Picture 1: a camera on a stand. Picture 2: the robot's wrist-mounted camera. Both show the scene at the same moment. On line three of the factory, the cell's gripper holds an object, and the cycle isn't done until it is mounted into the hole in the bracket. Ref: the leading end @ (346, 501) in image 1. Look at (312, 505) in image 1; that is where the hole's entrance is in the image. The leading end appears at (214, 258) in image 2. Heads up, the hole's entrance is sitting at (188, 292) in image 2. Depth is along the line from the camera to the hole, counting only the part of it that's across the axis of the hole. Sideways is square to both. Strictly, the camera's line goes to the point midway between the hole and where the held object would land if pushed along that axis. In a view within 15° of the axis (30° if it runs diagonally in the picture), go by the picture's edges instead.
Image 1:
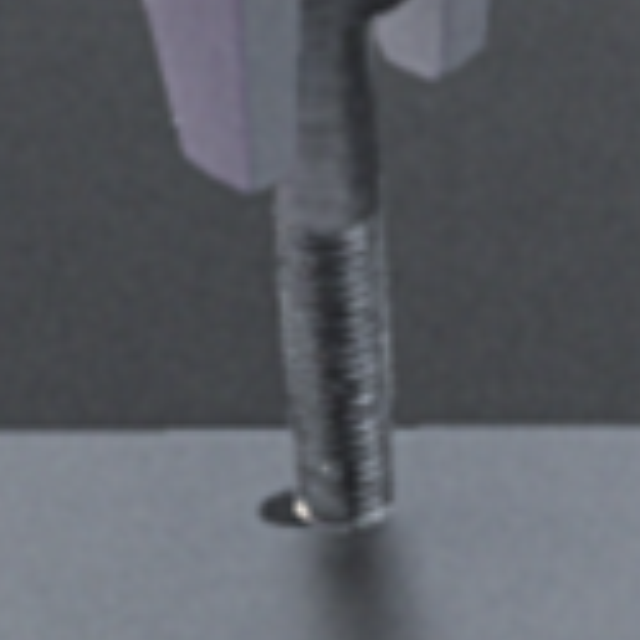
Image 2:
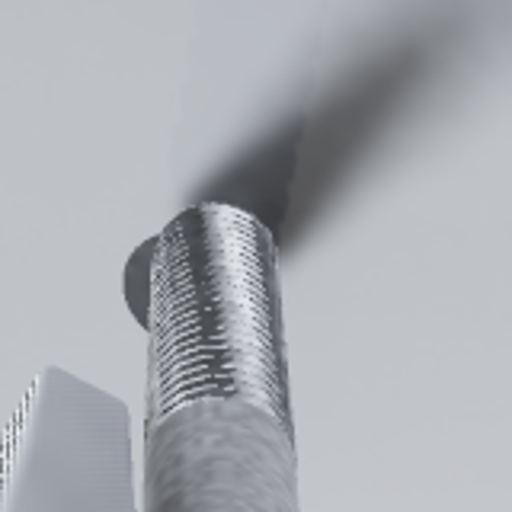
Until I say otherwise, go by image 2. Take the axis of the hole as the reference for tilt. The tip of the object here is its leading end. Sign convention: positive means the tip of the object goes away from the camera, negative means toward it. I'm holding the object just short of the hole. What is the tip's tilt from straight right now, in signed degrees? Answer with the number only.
14
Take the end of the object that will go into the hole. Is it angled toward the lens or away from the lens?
Away from the lens
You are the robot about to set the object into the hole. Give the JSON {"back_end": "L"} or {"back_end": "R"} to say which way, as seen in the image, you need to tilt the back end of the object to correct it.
{"back_end": "L"}
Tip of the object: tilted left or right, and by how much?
Left by 11°
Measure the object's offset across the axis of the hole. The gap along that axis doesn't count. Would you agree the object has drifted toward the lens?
Yes
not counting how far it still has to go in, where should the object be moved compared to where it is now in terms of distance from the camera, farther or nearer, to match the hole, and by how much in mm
farther, 4 mm
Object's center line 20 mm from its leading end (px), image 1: (333, 296)
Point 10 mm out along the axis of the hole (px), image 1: (299, 387)
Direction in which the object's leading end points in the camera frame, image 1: [-0.02, 0.81, 0.58]
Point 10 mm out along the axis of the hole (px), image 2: (141, 373)
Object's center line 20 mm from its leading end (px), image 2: (217, 395)
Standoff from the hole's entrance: 1 mm
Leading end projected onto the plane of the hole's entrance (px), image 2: (220, 249)
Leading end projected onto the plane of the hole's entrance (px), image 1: (347, 516)
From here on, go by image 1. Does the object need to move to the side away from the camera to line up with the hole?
Yes
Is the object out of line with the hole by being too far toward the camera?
Yes
